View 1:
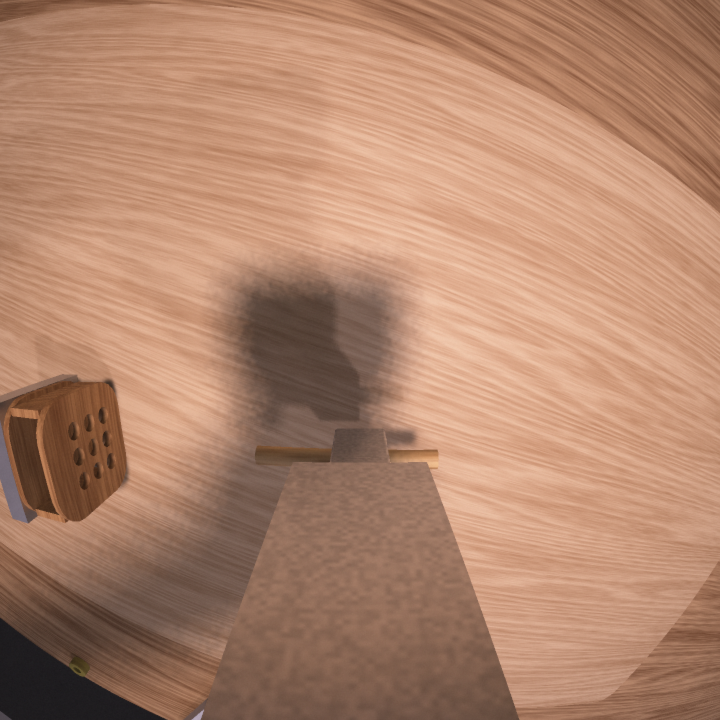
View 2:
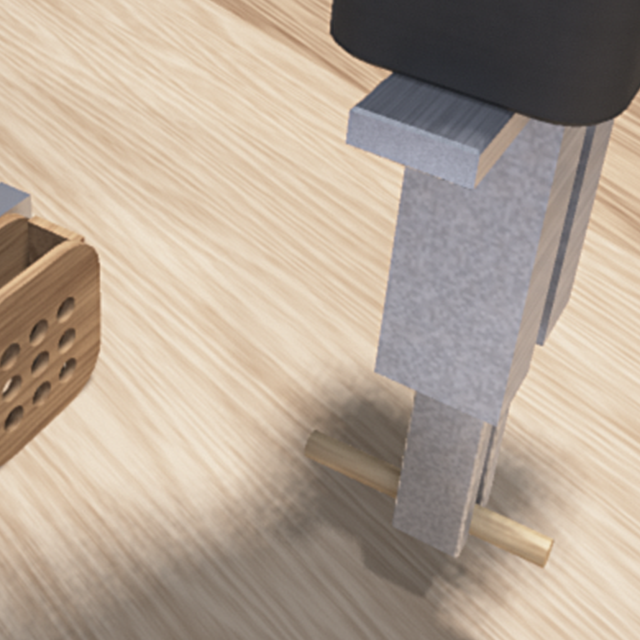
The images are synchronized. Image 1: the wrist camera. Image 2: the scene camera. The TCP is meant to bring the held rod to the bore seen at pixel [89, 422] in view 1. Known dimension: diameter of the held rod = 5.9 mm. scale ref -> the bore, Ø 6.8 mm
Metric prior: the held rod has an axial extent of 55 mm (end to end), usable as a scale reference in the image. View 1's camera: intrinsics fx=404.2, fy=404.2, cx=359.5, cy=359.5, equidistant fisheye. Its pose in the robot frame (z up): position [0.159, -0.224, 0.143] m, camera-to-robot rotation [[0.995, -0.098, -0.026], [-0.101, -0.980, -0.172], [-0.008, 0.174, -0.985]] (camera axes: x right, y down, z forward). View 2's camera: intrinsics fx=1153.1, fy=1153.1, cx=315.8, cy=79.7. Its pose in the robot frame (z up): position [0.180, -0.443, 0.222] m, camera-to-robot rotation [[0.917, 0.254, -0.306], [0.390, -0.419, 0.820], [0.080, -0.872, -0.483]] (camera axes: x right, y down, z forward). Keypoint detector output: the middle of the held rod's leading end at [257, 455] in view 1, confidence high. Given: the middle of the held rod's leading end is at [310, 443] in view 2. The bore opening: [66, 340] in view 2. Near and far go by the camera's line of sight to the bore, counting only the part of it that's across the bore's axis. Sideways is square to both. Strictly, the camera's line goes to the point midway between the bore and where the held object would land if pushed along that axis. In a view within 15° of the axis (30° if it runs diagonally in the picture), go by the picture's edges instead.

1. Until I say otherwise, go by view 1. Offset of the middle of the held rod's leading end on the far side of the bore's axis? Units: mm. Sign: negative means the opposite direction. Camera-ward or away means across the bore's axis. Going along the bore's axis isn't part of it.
-7.0
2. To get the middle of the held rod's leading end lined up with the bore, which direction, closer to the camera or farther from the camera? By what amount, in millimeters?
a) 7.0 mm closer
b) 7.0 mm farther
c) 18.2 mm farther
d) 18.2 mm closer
b
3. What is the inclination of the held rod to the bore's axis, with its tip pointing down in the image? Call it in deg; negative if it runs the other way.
-1
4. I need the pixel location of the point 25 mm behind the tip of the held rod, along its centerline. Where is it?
[338, 458]
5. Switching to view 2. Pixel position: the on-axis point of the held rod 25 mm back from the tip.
[414, 491]
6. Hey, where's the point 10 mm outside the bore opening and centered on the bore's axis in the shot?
[99, 356]
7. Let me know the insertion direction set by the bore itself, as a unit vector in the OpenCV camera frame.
[-0.87, -0.30, 0.39]
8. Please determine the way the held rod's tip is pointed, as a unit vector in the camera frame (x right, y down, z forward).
[-0.87, -0.28, 0.40]
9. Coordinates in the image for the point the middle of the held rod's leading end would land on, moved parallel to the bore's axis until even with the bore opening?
[56, 320]
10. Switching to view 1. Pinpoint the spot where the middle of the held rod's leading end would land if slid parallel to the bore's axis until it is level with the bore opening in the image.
[77, 439]
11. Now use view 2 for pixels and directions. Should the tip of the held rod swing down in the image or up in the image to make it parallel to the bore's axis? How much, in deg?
1° up
